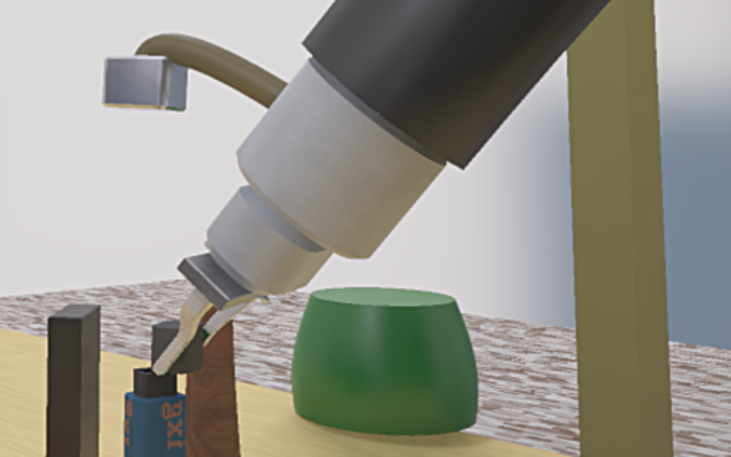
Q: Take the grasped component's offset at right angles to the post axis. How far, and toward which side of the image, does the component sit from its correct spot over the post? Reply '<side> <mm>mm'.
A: right 9.2mm
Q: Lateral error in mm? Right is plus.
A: 9.2 mm
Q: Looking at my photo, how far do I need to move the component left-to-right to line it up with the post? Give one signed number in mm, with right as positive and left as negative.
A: -9.2 mm
